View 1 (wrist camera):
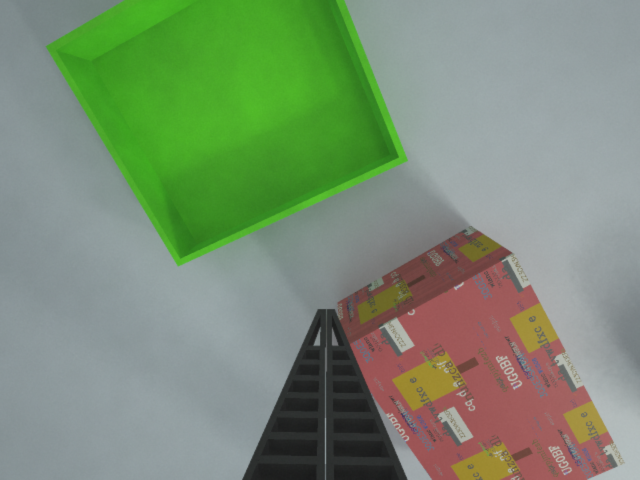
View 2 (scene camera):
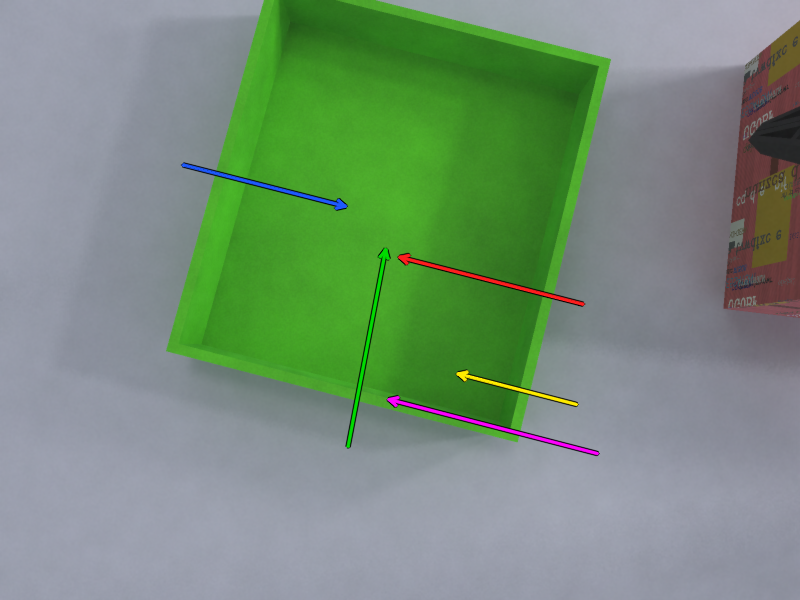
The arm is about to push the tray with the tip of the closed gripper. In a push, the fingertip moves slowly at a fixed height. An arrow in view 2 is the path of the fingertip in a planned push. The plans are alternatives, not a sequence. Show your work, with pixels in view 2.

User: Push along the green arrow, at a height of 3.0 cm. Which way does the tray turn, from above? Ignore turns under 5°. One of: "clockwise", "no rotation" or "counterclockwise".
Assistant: Center of mass: (392, 214)
Path: (348, 446) to (385, 249)
Looking along the push, its line passes 0.1 cm right of the center of mass.
That leaves almost no lever to turn it.
Answer: no rotation

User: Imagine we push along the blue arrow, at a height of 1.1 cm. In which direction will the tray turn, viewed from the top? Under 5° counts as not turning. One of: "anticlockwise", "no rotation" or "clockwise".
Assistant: Center of mass: (392, 214)
Path: (183, 165) to (345, 206)
Looking along the push, its line passes 0.2 cm right of the center of mass.
That leaves almost no lever to turn it.
Answer: no rotation
